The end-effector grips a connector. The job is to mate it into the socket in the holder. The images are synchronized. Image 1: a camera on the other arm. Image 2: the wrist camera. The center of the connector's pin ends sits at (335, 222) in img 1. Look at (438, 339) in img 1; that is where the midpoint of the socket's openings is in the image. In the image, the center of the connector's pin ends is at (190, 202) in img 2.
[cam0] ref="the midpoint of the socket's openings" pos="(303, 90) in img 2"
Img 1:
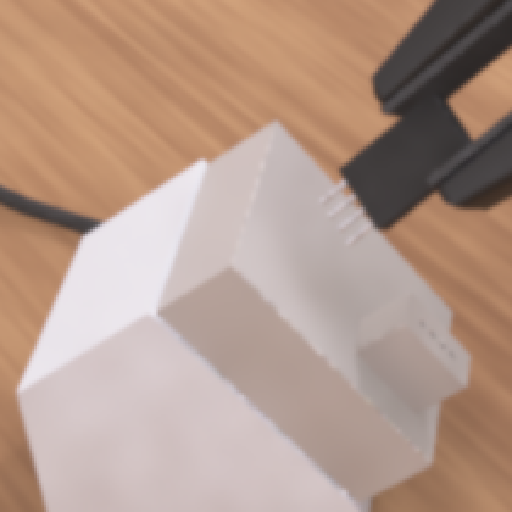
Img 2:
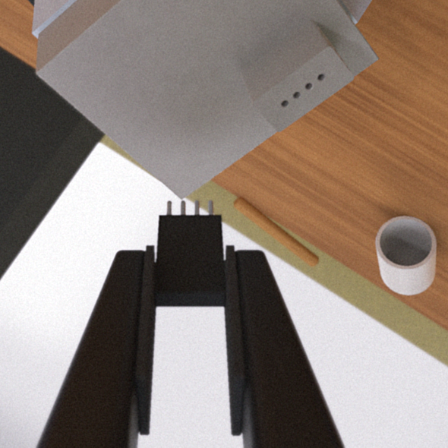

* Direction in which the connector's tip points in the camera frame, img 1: [-0.77, 0.55, 0.33]
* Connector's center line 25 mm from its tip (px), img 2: (190, 299)
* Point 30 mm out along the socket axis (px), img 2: (362, 201)
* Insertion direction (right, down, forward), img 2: [-0.13, -0.61, 0.78]
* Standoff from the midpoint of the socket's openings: 2.7 mm
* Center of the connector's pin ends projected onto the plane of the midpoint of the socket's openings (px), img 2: (187, 193)
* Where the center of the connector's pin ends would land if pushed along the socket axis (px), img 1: (321, 231)
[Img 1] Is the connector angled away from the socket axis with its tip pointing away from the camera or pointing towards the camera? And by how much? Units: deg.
Towards, 4°
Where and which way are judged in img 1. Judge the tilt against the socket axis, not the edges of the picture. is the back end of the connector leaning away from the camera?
yes
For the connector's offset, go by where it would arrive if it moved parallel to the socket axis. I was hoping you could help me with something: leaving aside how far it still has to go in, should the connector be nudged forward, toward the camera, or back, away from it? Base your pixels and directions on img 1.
back
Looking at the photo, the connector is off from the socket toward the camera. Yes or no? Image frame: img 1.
Yes
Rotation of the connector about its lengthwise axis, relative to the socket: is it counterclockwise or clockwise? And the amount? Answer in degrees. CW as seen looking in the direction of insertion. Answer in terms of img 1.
Clockwise, 39°
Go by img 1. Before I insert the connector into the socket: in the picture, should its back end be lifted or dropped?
Dropped
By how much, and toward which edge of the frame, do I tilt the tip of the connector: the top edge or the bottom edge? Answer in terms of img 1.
7° toward the top edge
